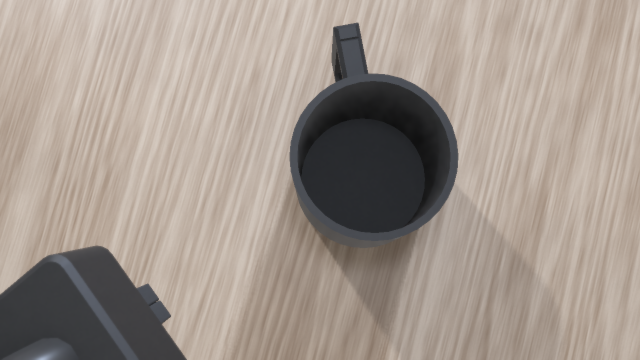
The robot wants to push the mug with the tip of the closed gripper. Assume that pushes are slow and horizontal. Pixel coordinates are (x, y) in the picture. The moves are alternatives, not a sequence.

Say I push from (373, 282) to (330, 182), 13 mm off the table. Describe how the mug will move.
It slides, and turns clockwise by about 30° (seen from above).

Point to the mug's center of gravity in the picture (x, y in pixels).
(364, 158)

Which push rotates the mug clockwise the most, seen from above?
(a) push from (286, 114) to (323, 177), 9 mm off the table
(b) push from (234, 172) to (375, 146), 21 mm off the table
(b)
